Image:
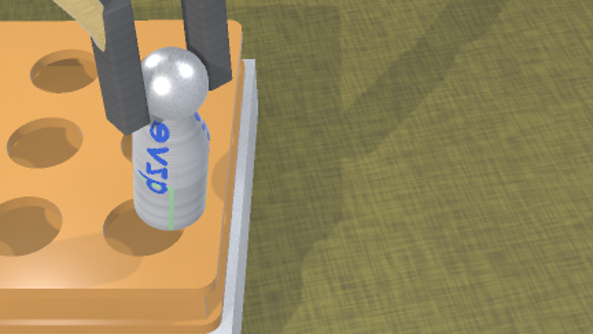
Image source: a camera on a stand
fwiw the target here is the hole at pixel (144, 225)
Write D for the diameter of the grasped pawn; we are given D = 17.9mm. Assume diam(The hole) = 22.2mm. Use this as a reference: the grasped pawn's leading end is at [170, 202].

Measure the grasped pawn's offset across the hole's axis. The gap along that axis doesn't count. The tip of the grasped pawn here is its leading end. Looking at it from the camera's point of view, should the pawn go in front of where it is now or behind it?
behind
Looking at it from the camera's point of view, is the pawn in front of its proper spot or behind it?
front
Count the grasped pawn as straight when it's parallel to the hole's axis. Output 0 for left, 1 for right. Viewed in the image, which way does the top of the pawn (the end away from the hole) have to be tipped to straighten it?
0
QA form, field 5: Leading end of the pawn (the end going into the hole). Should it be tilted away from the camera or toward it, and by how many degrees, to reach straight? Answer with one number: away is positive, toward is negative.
-10°
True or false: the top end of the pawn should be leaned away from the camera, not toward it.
True
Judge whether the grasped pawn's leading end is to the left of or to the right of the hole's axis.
Right
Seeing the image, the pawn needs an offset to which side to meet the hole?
The left
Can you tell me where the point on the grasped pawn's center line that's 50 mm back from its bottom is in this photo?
[172, 65]
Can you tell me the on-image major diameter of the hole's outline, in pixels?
83 px
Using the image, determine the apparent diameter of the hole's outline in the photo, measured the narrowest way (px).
59 px
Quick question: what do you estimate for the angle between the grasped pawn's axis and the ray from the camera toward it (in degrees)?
36 degrees
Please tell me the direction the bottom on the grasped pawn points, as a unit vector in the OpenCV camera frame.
[-0.11, 0.62, 0.78]
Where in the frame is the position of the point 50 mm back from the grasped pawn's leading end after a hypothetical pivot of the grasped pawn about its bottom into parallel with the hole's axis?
[145, 41]
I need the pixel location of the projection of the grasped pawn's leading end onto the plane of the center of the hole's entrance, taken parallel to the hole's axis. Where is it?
[177, 250]
